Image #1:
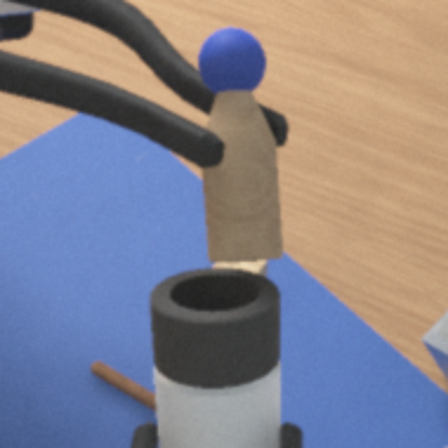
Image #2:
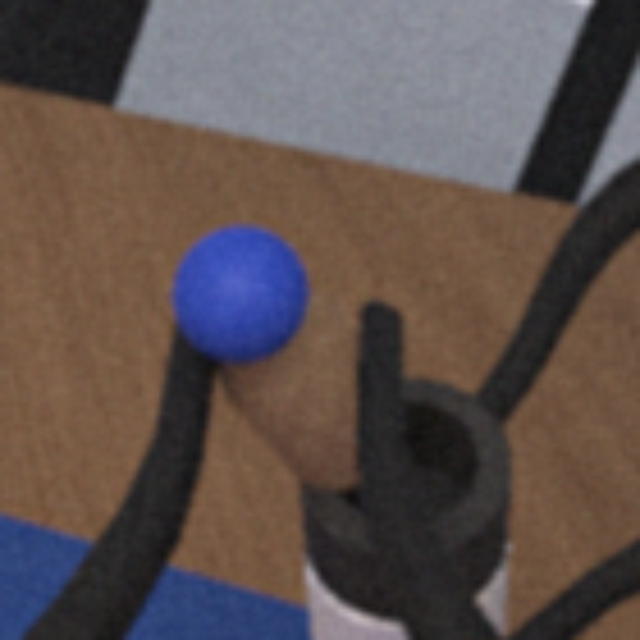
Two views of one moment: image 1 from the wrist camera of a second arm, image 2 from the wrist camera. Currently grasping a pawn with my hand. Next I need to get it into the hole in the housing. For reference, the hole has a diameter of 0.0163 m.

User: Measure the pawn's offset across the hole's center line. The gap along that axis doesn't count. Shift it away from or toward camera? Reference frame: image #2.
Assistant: Toward
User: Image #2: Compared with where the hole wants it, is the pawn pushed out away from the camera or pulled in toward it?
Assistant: Pushed out
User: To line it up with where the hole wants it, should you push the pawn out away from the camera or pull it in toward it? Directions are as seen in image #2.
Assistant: Pull in
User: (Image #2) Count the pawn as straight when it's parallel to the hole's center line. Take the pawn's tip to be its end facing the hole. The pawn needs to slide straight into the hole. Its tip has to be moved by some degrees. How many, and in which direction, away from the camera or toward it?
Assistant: 16 degrees, toward the camera.
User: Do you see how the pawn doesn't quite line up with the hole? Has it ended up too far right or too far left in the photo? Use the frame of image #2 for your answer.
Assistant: It's ended up too far left.
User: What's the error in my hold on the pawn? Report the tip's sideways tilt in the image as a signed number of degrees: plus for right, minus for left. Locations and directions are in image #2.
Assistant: 13°
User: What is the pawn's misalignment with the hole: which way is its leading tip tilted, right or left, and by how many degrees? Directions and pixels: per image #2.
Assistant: Right, 13 degrees
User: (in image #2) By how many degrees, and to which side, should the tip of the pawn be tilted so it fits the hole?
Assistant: 13° to the left
